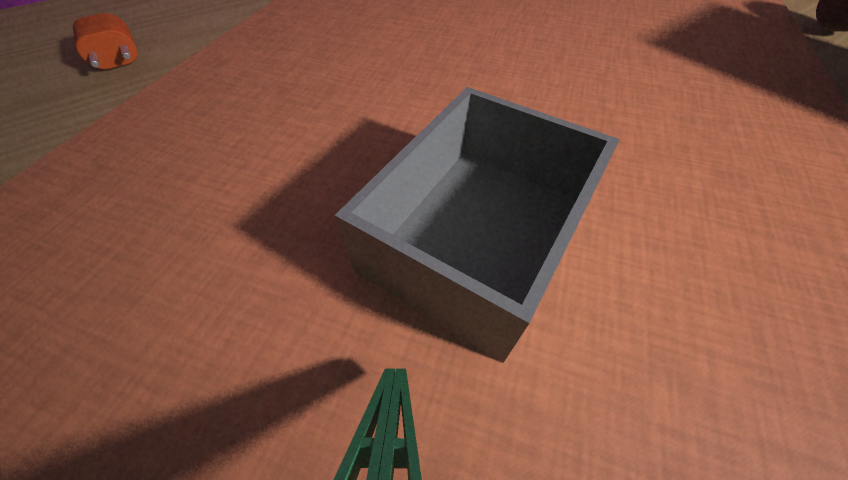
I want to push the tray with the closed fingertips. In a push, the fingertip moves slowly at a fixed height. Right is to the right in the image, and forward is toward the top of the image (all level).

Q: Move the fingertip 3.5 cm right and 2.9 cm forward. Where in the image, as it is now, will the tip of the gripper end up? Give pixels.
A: [491, 294]

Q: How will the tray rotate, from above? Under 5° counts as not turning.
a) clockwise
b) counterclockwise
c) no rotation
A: b
